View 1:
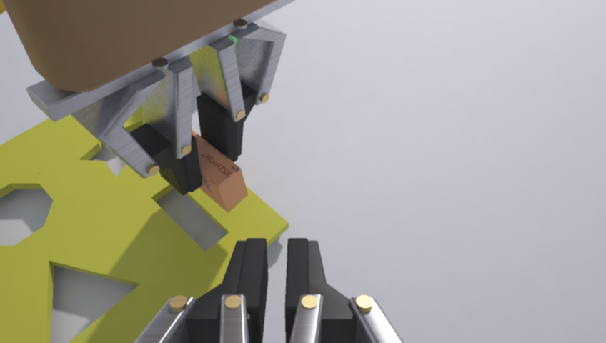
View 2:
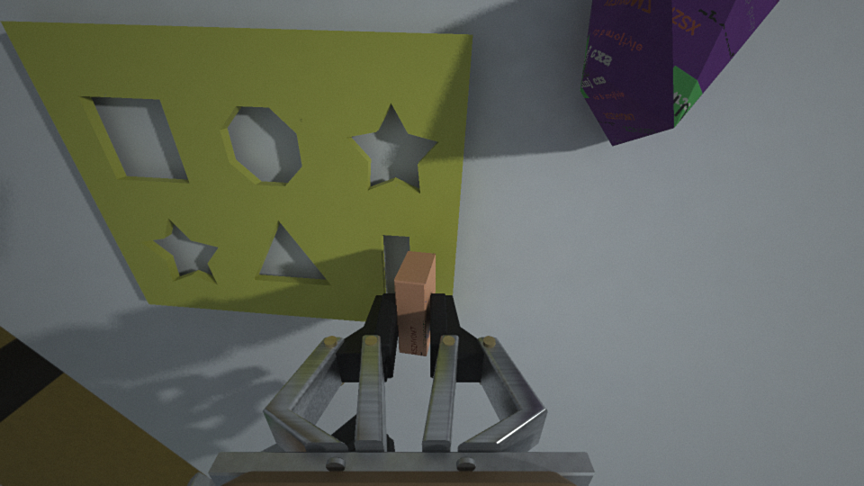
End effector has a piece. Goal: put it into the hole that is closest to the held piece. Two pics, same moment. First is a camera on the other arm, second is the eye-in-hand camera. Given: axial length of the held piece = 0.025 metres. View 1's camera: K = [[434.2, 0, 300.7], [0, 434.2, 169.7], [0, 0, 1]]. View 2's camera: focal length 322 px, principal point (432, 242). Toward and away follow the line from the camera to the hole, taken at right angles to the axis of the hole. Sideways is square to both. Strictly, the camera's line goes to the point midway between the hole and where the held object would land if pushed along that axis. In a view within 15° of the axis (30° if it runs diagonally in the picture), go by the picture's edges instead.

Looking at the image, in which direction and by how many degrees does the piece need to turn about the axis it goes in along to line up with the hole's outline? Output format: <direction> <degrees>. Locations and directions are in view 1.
clockwise 1.7
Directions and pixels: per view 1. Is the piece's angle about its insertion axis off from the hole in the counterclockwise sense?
Yes.
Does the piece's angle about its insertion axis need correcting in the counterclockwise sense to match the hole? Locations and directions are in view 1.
No.
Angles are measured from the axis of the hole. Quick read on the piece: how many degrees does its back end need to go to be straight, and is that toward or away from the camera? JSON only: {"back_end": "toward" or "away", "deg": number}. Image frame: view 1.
{"back_end": "away", "deg": 2.3}
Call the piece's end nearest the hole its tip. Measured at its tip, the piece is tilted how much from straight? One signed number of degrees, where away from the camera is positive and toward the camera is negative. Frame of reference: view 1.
+2.3°
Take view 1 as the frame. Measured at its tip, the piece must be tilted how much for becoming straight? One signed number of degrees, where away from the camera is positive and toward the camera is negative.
-2.3°
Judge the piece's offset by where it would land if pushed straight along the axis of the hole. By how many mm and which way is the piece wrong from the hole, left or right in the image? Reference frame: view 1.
14.2 mm right
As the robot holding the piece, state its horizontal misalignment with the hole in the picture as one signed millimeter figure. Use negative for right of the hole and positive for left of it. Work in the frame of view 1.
-14.2 mm
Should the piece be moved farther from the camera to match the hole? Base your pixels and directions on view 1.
No
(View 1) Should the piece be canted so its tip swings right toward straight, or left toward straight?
Left
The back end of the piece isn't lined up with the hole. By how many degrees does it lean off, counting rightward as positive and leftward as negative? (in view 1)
-5.0°
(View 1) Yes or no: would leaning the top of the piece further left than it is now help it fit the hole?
no
